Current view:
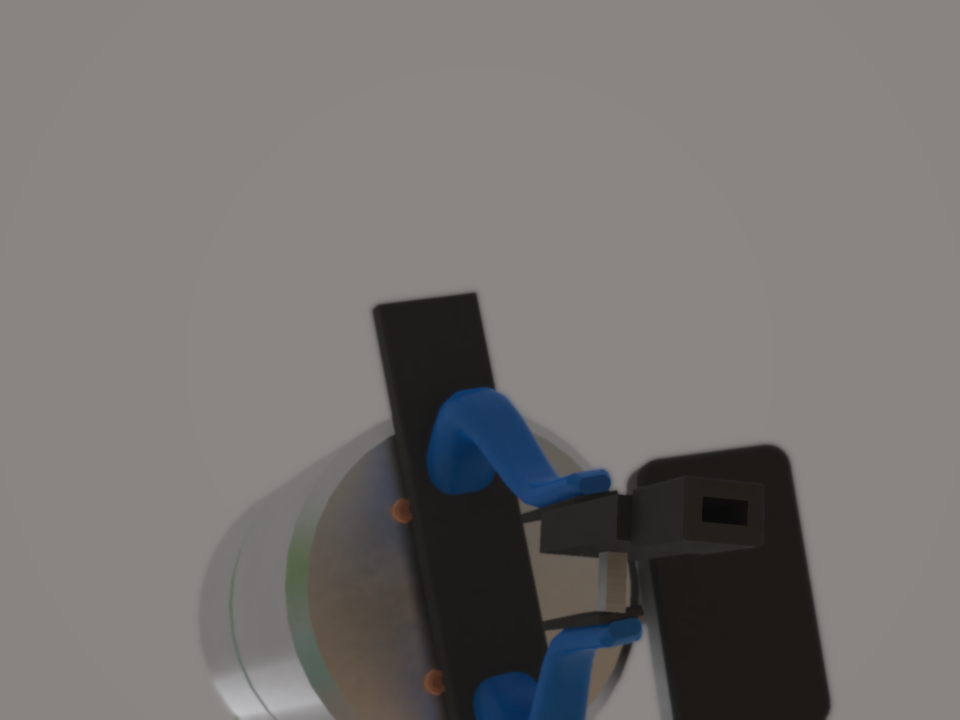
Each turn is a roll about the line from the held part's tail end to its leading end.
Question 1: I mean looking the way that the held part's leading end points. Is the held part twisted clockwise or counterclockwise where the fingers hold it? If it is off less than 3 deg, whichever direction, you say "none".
counterclockwise
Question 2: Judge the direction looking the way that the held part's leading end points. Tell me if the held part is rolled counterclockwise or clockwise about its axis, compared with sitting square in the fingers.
counterclockwise
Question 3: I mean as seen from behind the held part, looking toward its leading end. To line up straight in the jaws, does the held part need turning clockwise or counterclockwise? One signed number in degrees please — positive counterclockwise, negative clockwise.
-15
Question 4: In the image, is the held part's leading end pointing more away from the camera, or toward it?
toward
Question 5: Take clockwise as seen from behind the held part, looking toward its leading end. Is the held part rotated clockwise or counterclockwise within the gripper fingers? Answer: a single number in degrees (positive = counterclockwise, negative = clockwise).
15
